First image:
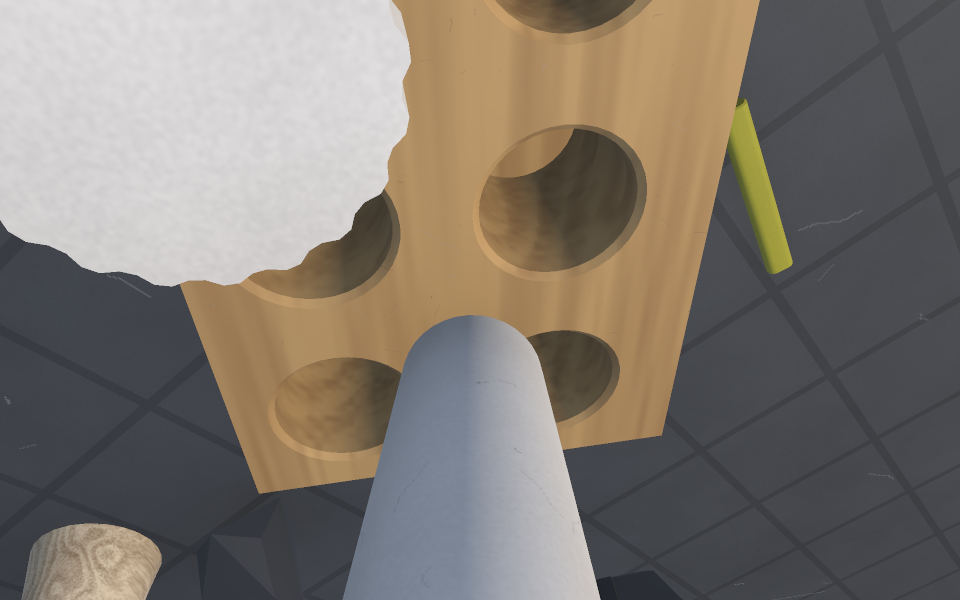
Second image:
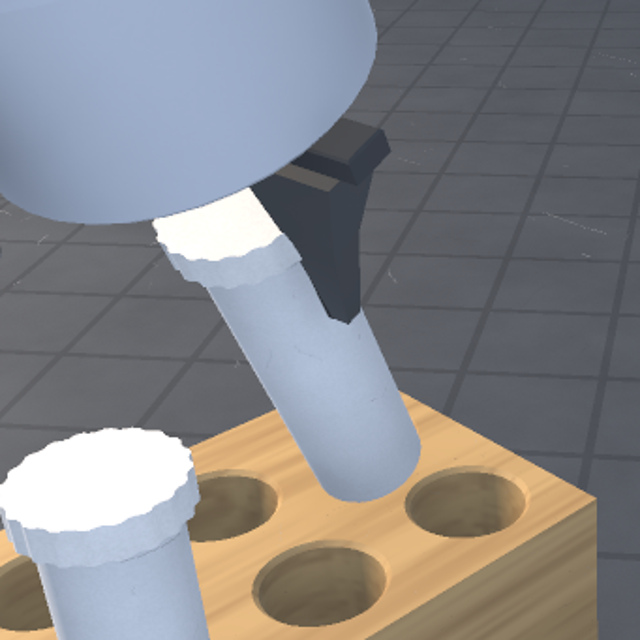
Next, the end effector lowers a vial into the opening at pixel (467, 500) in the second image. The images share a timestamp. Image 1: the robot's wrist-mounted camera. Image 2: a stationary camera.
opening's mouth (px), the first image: (345, 412)
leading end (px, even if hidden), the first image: (472, 379)
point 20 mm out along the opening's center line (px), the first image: (345, 489)
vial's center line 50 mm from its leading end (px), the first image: (471, 532)
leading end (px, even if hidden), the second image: (369, 459)
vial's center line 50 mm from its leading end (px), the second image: (306, 336)
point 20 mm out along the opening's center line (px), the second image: (463, 434)
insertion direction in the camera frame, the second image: [0.02, 0.87, 0.49]
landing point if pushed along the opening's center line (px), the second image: (371, 475)
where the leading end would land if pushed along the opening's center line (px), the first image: (468, 362)

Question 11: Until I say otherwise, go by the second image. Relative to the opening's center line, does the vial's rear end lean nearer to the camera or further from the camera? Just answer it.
nearer

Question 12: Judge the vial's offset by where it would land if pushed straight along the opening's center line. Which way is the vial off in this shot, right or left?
It's off to the left.

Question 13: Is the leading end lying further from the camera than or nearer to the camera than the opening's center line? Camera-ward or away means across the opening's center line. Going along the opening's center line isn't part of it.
further

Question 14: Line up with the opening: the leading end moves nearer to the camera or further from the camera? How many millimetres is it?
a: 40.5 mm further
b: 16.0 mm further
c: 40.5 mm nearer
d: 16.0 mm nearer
d
